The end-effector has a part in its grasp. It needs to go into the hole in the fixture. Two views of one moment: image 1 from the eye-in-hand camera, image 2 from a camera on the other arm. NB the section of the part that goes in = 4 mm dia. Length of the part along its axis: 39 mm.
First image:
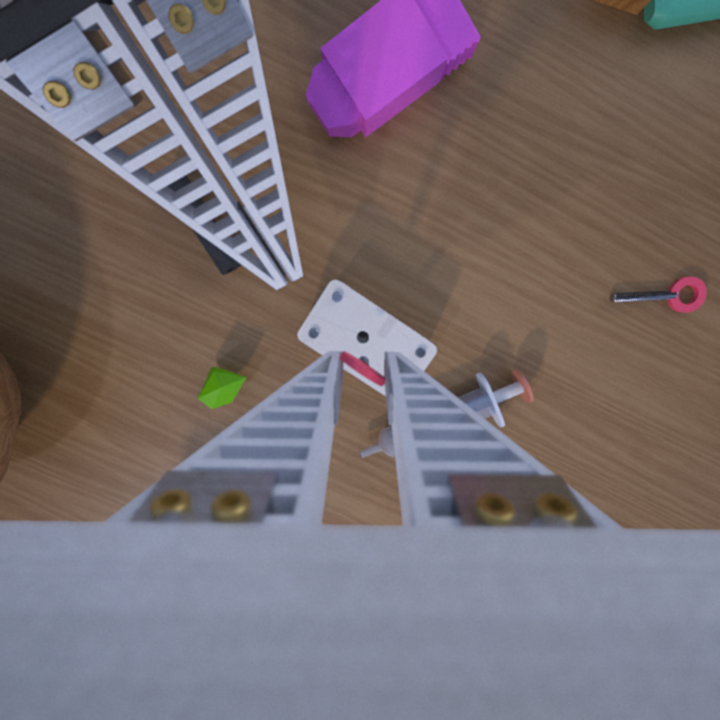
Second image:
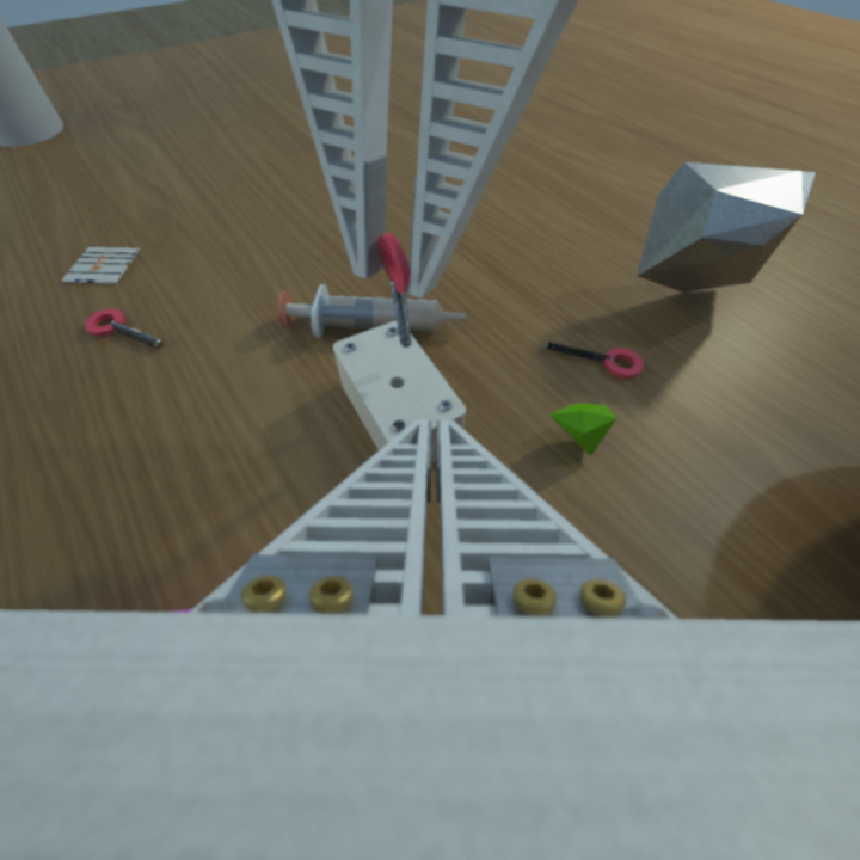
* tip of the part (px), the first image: (363, 361)
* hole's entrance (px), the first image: (362, 337)
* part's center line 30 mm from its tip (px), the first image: (363, 367)
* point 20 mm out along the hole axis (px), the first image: (362, 343)
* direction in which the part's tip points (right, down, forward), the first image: [0.01, -0.06, 1.00]
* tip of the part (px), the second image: (406, 343)
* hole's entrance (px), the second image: (396, 382)
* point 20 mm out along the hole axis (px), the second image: (393, 338)
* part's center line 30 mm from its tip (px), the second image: (395, 269)
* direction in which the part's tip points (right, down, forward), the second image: [0.05, 0.49, 0.87]
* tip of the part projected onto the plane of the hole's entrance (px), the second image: (407, 367)
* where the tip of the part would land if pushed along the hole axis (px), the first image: (363, 356)

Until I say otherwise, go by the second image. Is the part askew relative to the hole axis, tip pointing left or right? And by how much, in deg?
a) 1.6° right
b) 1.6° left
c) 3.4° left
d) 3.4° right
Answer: d

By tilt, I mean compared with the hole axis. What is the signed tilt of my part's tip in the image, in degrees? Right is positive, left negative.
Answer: 3.4°

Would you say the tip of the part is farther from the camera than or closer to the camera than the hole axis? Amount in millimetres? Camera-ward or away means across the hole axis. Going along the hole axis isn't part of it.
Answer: farther, 6.5 mm

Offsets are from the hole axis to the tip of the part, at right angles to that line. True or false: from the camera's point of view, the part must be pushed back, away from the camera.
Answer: False

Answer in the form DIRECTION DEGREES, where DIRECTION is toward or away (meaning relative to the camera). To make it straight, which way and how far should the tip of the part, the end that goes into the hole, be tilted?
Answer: toward 5.3

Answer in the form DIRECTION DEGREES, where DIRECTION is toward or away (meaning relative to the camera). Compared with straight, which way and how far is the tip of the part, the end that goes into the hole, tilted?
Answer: away 5.3

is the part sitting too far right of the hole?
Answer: yes

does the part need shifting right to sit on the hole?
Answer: no

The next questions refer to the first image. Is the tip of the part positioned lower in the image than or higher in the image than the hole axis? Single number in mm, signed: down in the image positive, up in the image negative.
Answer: 7.6

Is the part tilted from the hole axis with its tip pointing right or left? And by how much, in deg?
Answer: 0.0°
